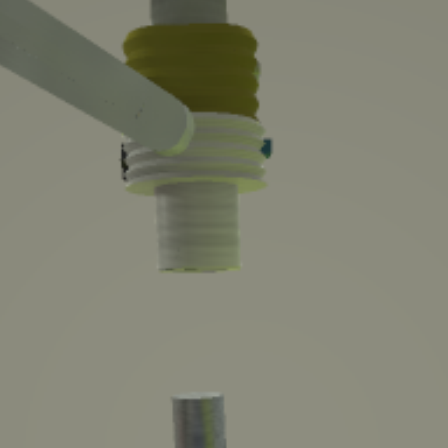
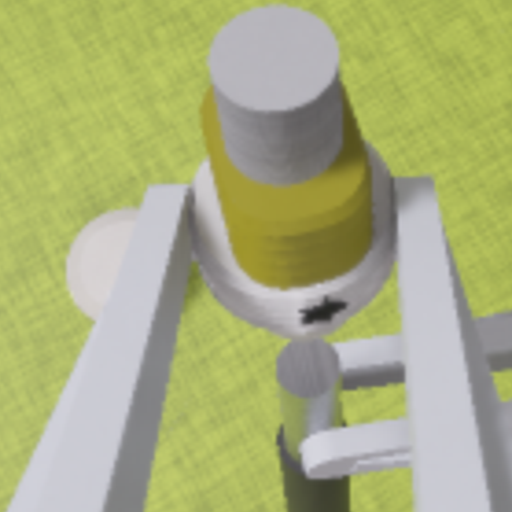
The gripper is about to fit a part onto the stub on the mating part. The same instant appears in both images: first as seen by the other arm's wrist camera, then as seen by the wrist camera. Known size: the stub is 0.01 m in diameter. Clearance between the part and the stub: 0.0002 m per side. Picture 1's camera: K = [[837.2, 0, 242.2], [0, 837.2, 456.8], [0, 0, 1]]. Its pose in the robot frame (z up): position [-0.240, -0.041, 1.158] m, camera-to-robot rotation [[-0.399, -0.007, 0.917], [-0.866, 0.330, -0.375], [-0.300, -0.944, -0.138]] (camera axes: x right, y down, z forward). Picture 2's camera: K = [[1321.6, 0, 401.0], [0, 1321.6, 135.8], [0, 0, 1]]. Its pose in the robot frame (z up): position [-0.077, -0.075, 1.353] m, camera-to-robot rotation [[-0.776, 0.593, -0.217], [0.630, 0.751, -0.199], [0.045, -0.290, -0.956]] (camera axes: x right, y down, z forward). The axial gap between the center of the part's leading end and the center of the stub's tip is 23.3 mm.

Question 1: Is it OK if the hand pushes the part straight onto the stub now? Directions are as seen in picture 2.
Not yet. Shift the part 1.7 mm toward the viewer. Then push it straight on.

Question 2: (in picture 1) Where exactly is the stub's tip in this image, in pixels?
(197, 395)

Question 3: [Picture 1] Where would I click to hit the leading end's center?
(199, 270)

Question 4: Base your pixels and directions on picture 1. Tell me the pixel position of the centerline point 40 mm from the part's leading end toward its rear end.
(190, 40)

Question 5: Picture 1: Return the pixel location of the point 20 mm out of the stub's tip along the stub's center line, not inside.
(192, 289)

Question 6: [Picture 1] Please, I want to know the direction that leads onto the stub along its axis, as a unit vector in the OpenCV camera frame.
[0.04, 0.98, 0.20]

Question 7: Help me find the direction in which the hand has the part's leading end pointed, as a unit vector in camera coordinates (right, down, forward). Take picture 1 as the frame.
[0.03, 0.98, 0.17]

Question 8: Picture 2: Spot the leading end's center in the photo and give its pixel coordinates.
(303, 290)

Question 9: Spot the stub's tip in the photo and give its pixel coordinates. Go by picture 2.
(308, 366)

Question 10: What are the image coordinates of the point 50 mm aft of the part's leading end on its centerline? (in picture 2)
(277, 85)

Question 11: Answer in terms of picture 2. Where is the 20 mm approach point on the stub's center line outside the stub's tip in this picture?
(304, 311)

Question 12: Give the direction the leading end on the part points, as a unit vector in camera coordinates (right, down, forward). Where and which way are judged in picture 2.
[-0.01, 0.54, 0.84]

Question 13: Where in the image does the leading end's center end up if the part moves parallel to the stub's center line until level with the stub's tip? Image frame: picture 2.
(308, 356)

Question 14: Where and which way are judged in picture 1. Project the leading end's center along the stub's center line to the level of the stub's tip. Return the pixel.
(206, 395)
